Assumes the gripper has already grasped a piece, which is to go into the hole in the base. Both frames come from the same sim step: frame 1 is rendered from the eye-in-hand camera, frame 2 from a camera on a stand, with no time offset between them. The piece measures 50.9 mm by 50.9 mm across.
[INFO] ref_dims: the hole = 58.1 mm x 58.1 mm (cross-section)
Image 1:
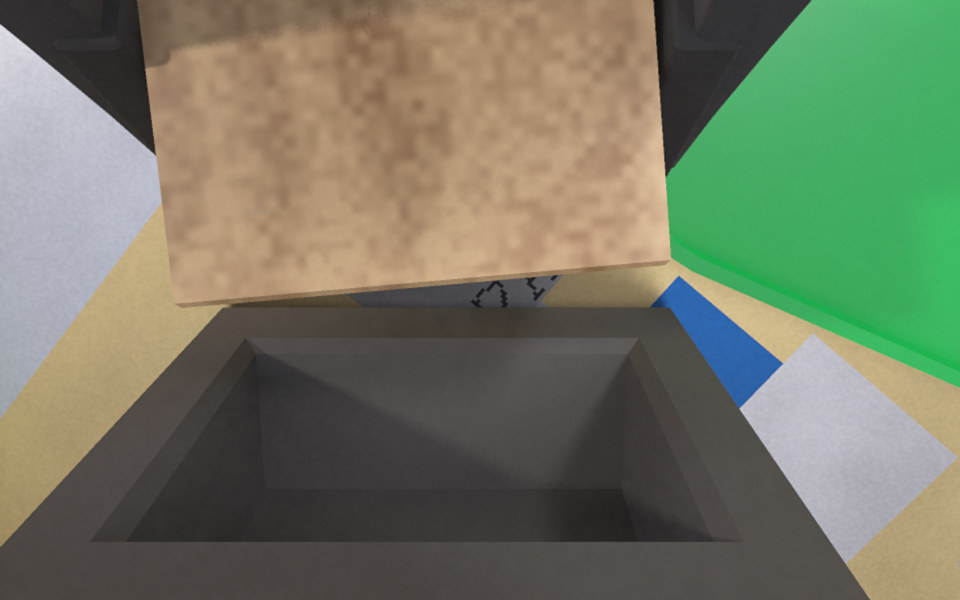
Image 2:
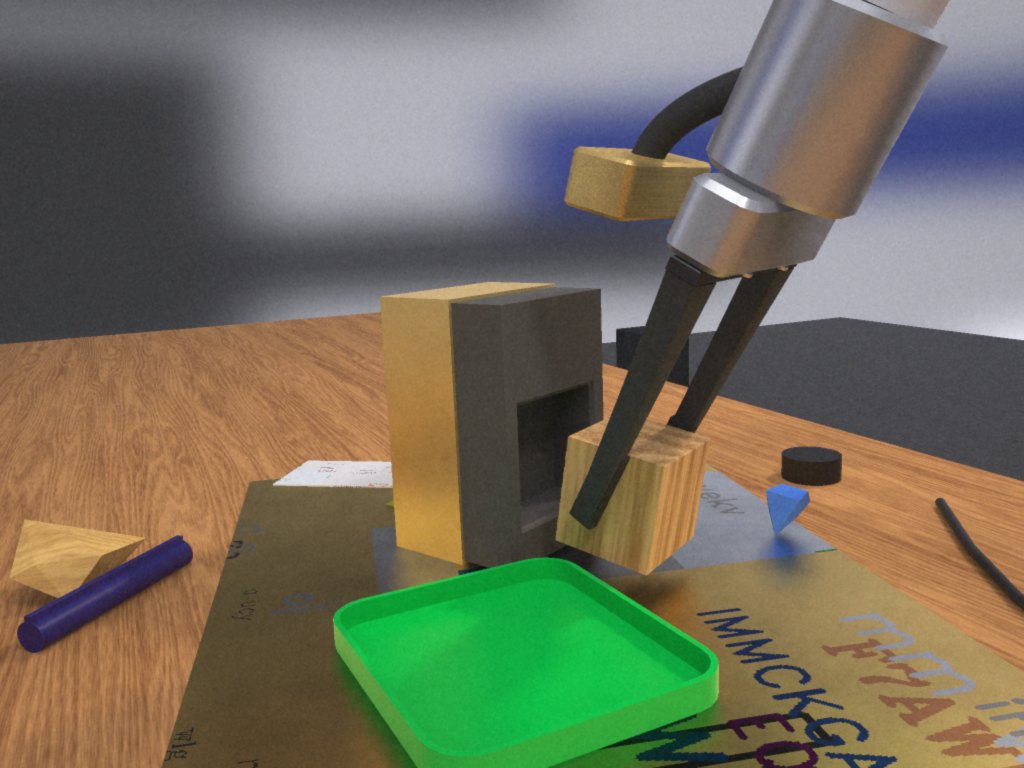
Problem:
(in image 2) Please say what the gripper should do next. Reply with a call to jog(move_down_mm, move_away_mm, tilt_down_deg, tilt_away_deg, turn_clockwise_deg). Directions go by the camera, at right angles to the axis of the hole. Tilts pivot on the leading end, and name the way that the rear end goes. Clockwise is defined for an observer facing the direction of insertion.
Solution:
jog(-6.8, -2.2, -8, -8, 0)
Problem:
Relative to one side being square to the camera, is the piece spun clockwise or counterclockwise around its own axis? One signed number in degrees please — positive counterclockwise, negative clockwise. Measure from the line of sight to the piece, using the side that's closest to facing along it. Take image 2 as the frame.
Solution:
24
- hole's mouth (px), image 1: (432, 414)
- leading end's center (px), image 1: (435, 269)
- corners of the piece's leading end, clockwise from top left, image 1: (182, 308), (284, 272), (604, 243), (664, 265)
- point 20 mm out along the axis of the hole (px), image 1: (430, 260)
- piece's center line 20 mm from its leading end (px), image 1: (420, 112)
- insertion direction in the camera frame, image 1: [0.00, 0.96, 0.27]
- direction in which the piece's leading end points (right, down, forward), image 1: [0.09, 0.99, 0.10]
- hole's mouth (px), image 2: (559, 453)
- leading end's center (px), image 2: (588, 473)
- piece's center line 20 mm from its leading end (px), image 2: (626, 486)
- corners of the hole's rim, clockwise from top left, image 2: (519, 406), (591, 384), (594, 495), (524, 528)
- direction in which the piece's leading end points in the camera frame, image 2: [-0.82, -0.24, 0.51]
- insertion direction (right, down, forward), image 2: [-0.78, -0.09, 0.63]
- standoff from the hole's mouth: 17.0 mm
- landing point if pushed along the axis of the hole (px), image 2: (559, 468)
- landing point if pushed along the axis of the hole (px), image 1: (437, 393)
